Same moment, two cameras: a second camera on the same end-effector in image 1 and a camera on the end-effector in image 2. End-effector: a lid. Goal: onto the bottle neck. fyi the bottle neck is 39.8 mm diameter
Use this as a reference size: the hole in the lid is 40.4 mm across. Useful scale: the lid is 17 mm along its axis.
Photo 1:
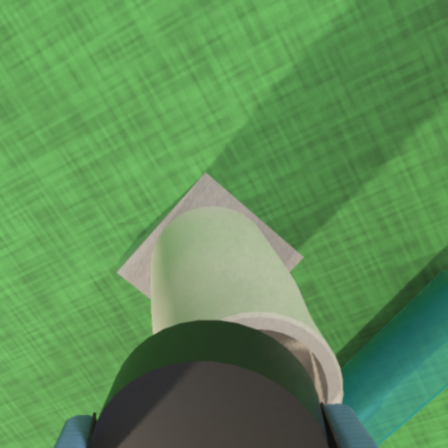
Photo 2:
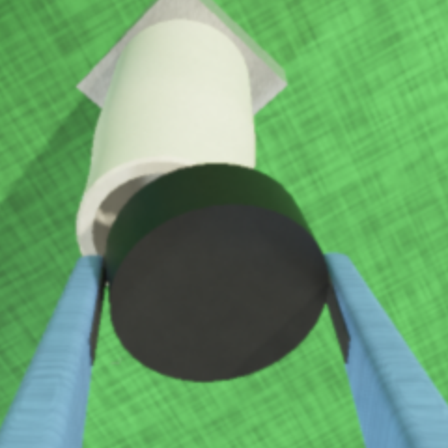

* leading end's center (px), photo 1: (213, 417)
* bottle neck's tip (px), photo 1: (253, 399)
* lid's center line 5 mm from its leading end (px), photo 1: (212, 432)
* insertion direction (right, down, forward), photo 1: [-0.06, -0.21, 0.98]
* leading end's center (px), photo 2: (206, 251)
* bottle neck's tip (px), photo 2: (165, 237)
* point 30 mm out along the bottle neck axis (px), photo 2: (155, 326)
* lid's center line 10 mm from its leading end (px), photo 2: (214, 279)
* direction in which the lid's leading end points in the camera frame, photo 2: [-0.14, -0.49, 0.86]
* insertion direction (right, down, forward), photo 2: [0.04, -0.50, 0.86]
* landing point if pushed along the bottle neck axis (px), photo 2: (207, 237)
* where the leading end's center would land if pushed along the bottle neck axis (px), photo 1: (211, 402)
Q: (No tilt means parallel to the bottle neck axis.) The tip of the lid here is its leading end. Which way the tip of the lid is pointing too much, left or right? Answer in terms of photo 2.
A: It points too much to the left.
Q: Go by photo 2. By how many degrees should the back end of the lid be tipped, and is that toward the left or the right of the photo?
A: 10°, toward the left.
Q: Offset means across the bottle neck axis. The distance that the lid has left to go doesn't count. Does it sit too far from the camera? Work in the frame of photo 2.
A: No.
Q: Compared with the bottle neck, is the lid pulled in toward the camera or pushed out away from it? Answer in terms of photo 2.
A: Pulled in
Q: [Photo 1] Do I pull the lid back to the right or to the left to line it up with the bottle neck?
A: right
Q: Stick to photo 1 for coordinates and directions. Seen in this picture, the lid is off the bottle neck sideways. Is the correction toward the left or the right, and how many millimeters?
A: Toward the right, 9 mm
